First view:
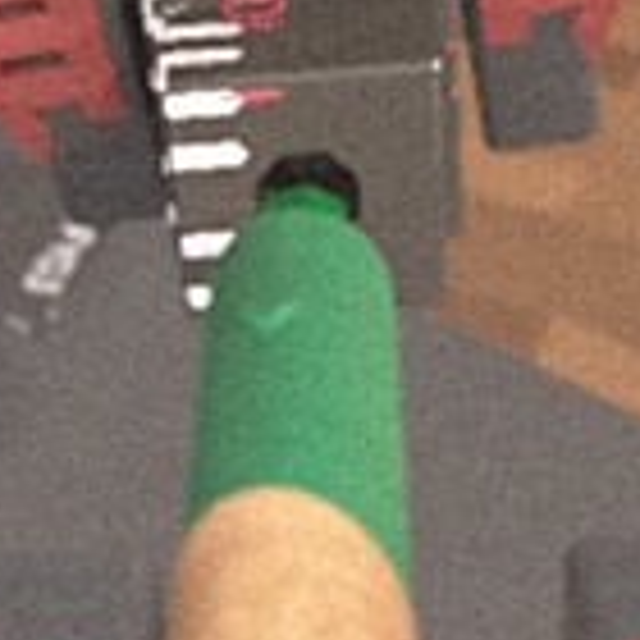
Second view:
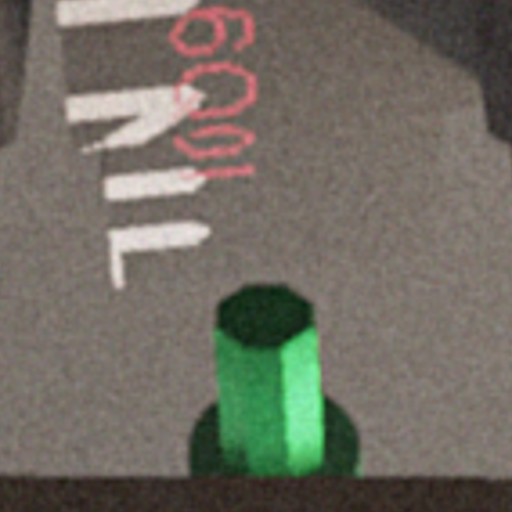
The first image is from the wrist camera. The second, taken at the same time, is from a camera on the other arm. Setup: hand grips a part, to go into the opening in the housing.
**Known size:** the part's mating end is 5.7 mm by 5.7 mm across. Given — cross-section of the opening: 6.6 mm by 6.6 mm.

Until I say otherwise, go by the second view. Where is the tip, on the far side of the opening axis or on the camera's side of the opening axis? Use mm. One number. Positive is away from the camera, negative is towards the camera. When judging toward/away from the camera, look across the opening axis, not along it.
-2.8
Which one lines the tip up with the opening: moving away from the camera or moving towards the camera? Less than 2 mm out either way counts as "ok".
away
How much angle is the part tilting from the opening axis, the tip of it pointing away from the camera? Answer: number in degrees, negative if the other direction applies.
7
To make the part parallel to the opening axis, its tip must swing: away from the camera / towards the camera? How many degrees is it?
towards, 7°
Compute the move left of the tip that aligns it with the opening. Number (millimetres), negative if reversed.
0.3
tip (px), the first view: (302, 232)
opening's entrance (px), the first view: (307, 199)
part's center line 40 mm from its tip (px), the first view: (295, 592)
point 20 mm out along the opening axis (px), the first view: (305, 379)
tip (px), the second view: (264, 314)
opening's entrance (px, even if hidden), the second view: (253, 164)
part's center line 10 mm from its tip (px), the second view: (273, 452)
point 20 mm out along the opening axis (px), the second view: (263, 414)
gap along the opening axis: 8.7 mm
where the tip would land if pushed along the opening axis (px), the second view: (259, 199)
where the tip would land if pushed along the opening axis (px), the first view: (303, 159)
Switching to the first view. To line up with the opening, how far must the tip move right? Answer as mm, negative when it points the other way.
0.3
